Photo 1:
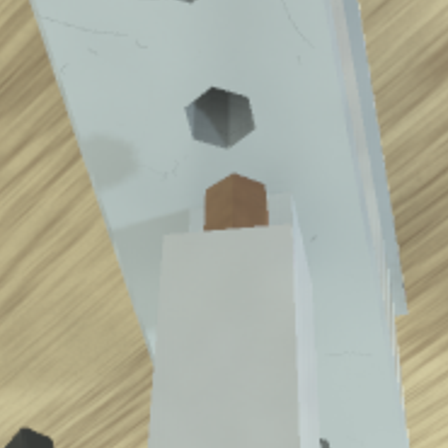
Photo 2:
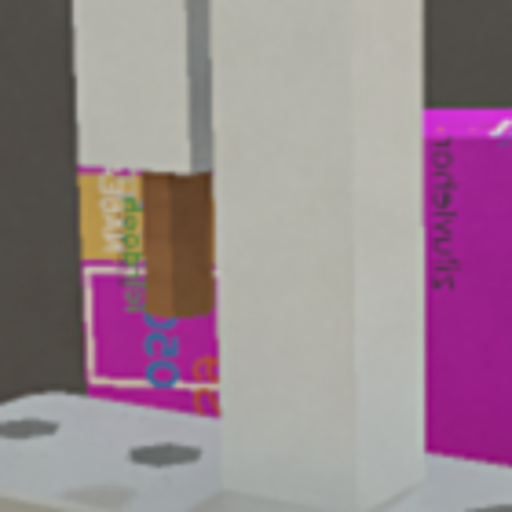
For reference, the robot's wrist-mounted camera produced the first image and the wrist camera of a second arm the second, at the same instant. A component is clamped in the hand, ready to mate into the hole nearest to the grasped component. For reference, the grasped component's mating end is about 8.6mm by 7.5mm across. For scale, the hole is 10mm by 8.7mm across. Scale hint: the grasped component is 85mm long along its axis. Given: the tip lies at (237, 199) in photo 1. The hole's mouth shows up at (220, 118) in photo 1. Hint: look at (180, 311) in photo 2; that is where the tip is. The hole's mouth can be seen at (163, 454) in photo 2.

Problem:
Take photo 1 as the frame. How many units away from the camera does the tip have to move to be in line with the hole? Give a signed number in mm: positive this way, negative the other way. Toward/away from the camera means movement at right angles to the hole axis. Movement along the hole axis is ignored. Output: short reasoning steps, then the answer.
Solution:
Photo 1: tip at (237, 199), hole at (220, 118)
Photo 2: tip at (180, 311), hole at (163, 454)
Let g be the gap along the axis, d the offset away from photo 1's camera, and s the offset to the right in photo 1
s ≈ 2.4 mm
In photo 1 it looks 9.9 mm out along the axis: 0.54 g + 0.84 d - 0.01 s = 9.9
In photo 2 it looks 16.4 mm out along the axis: 0.96 g - 0.22 d + 0.18 s = 16.4
Solving: g = 16.9 mm, d = 1.0 mm
Answer: -1.0
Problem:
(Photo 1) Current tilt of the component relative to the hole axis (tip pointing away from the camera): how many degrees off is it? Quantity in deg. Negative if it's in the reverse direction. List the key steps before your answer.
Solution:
If it were straight, the component would be seen about 36° from end-on
It's seen about 36° from end-on
Its rear end leans 36 - 36 = 0°
Answer: 0
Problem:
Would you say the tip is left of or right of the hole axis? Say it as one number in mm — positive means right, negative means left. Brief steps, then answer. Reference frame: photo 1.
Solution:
Tip at (237, 199), hole at (220, 118)
Gap along the axis ≈ 16.9 mm
Pushed straight in, it lands at (238, 125)
Its miss has a component of 17.8 px right
Scale that way ≈ 7.47 px/mm
Offset = 17.8 / 7.47 = 2.4 mm
Answer: 2.4
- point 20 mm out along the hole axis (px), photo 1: (217, 207)
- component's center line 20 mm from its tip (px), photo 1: (236, 302)
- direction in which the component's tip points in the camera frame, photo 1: [-0.01, -0.69, 0.72]
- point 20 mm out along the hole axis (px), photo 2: (158, 287)
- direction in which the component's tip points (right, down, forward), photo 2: [0.03, 0.99, 0.15]
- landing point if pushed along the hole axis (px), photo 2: (184, 452)
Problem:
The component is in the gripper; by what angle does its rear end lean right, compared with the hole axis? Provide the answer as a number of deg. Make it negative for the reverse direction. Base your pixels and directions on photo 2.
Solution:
0
